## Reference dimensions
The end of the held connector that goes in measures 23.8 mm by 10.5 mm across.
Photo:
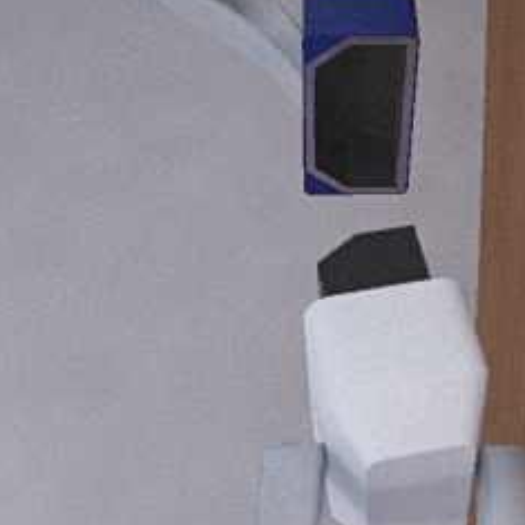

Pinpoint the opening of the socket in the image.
(358, 119)
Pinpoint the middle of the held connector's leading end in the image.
(365, 302)
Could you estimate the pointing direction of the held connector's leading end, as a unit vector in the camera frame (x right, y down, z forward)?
[-0.22, -0.85, 0.49]
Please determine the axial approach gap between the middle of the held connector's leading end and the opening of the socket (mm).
29.1
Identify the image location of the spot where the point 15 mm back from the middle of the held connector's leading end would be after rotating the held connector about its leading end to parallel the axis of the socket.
(370, 410)
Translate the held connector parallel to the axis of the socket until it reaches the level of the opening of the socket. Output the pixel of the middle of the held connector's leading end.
(357, 130)
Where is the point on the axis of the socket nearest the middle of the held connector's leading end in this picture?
(366, 291)
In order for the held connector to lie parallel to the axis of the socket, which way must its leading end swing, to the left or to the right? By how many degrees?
10° right
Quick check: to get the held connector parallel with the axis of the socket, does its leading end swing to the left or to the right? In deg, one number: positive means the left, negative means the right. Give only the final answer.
-10
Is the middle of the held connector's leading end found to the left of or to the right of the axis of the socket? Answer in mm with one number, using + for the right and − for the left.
-0.2
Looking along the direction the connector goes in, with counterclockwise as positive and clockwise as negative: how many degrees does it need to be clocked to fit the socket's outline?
-2°
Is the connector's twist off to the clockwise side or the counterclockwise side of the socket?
counterclockwise
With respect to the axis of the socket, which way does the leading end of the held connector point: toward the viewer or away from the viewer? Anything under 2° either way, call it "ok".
ok
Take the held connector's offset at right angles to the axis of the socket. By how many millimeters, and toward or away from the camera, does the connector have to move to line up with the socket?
1.9 mm toward the camera.
